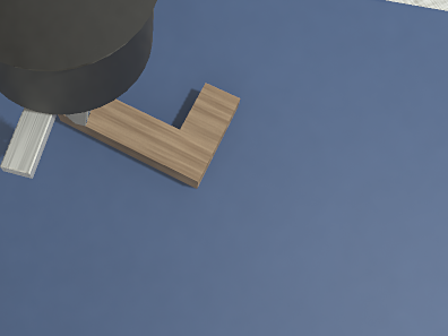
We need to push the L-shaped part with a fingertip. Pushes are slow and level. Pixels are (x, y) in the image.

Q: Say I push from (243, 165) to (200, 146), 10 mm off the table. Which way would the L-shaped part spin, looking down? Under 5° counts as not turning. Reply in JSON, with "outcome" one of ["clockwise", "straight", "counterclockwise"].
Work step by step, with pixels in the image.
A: In the image, it goes mostly left.
The center of mass is at (155, 129).
The push's line passes through the center of mass.
Pushing left, through the center of mass, slides it with almost no turn.
Answer: {"outcome": "straight"}
